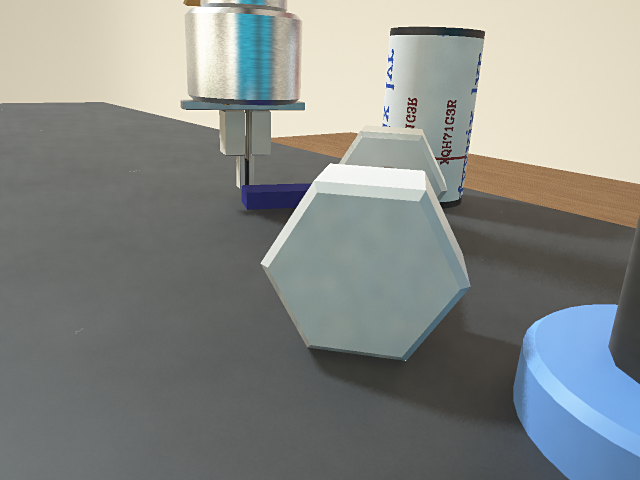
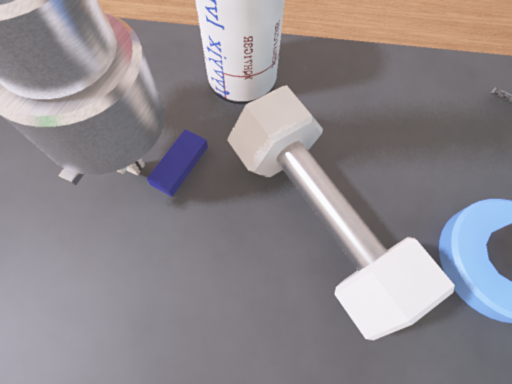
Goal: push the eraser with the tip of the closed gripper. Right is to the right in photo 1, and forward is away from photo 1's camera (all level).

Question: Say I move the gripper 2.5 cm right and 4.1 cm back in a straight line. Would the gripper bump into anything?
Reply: Yes.
